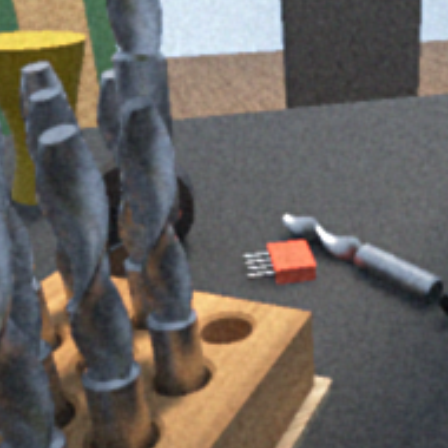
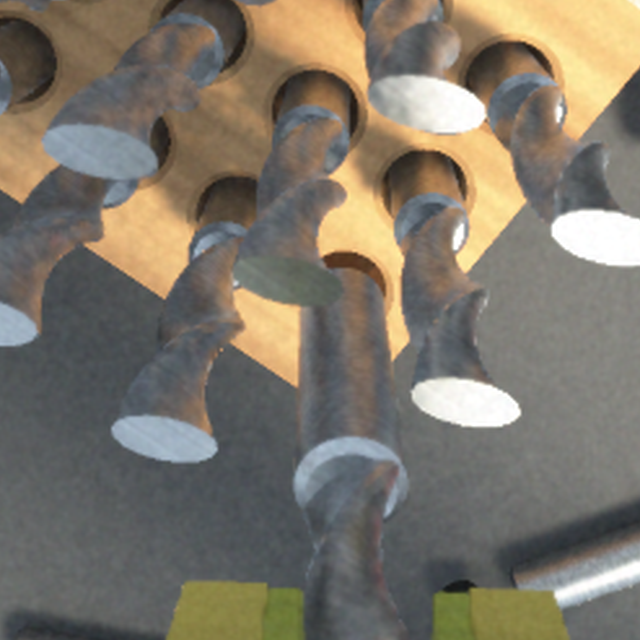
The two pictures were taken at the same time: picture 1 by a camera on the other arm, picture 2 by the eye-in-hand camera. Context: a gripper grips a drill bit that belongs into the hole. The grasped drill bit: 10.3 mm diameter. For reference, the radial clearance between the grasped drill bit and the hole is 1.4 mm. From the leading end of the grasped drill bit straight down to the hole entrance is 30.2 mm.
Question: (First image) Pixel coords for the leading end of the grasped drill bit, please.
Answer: [156, 222]
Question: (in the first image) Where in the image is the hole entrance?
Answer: [226, 327]
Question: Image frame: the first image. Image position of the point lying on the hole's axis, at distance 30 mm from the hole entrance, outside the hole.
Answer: [213, 216]
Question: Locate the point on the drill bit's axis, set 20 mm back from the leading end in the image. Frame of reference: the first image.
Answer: [147, 133]
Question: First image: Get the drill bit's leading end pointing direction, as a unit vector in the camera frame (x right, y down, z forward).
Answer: [-0.04, 0.91, 0.41]
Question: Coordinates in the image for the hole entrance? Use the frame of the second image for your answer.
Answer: [344, 292]
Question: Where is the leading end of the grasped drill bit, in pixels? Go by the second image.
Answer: [342, 302]
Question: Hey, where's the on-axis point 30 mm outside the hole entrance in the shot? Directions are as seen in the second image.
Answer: [341, 391]
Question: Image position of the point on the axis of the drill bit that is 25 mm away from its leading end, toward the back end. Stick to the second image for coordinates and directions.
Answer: [347, 419]
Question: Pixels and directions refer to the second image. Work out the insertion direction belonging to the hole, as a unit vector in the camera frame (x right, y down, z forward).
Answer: [0.04, -0.29, 0.96]
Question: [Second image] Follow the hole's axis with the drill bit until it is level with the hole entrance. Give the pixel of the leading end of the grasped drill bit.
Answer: [345, 217]
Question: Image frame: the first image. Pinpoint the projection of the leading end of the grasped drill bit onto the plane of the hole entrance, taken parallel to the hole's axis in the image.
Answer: [174, 335]
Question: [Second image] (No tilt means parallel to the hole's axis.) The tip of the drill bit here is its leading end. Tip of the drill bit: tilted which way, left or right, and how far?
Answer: 2° to the left
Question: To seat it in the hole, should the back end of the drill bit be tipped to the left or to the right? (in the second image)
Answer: left
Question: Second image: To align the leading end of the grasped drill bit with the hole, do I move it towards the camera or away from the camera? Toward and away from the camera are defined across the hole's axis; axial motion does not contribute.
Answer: Away
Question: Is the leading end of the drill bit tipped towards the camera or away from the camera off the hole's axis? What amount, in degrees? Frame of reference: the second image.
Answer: 3° towards
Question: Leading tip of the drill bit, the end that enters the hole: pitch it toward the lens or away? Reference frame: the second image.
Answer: Away
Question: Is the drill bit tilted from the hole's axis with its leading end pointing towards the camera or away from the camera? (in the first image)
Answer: Towards
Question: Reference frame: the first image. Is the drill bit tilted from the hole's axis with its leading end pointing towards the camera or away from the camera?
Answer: Towards
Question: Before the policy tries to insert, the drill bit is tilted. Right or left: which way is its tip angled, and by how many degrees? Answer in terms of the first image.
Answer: Left, 3 degrees
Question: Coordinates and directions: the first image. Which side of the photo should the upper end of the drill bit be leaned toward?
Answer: The left.
